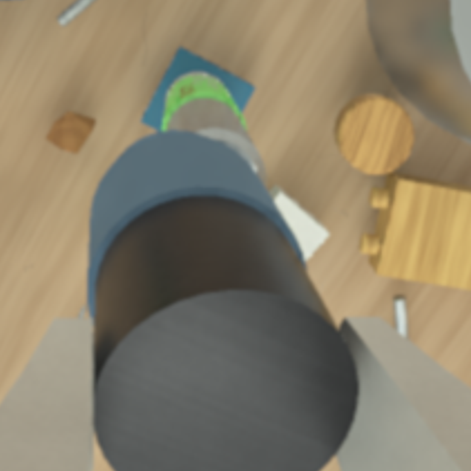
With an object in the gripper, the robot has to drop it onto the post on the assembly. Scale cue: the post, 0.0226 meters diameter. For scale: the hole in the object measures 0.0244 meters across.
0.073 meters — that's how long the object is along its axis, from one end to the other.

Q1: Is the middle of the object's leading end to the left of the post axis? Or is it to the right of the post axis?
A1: Left

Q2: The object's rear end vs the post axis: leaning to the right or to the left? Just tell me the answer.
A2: Right

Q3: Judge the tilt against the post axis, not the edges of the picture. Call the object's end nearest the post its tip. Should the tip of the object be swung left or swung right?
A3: It should be swung right.

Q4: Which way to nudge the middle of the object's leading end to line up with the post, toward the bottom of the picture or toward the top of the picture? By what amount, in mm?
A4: Up, 0.8 mm

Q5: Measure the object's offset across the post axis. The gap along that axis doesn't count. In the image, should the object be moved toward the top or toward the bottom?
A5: Top

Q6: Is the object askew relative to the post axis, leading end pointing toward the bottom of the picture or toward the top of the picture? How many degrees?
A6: Up, 5.2 deg

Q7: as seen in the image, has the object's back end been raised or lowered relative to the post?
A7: it's been lowered.
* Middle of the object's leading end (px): (173, 197)
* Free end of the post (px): (214, 183)
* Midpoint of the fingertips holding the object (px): (215, 369)
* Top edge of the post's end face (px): (216, 139)
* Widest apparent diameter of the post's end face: 88 px
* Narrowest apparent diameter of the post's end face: 85 px
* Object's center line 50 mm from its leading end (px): (204, 316)
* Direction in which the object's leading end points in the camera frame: [0.00, -0.44, 0.90]

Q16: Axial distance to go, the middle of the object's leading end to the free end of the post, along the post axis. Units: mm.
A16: Hard to tell from nearly end-on: roughly 5 to 22 mm. A side view would help.
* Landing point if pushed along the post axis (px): (174, 185)
